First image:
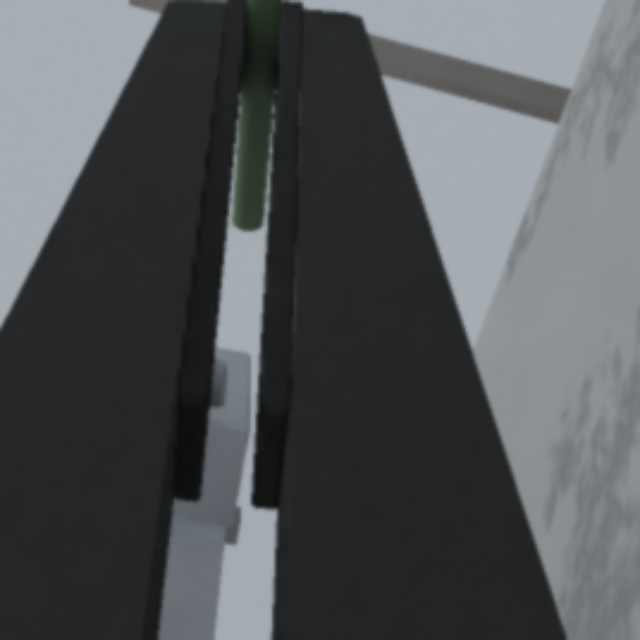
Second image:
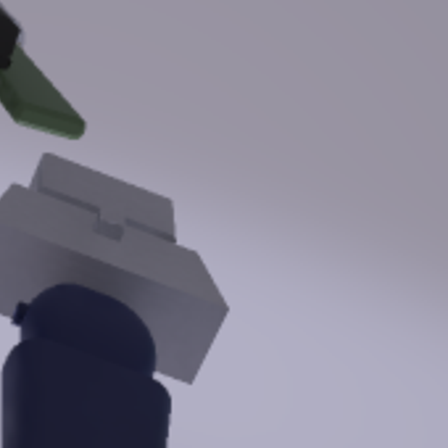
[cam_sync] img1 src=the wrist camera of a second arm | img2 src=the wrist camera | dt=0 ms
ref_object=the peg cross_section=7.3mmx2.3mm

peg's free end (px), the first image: (249, 204)
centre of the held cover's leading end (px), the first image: (209, 380)
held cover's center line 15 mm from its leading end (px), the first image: (179, 550)
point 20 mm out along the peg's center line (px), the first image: (233, 408)
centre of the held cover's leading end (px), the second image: (94, 209)
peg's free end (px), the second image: (51, 123)
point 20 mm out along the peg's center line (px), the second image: (113, 199)
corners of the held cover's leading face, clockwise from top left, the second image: (43, 149), (174, 199), (143, 267), (15, 219)
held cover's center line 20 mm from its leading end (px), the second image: (89, 310)
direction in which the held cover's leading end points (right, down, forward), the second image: [0.07, -0.47, 0.88]
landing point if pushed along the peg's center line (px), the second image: (43, 142)
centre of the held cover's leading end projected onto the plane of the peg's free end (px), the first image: (221, 202)
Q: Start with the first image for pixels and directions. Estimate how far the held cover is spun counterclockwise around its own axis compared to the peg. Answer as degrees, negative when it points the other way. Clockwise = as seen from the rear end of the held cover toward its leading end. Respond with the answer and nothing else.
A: -1
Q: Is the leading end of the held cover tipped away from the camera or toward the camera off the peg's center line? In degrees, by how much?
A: 16° away
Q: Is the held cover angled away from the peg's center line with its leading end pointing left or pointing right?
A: right
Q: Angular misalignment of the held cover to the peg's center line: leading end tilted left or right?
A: right
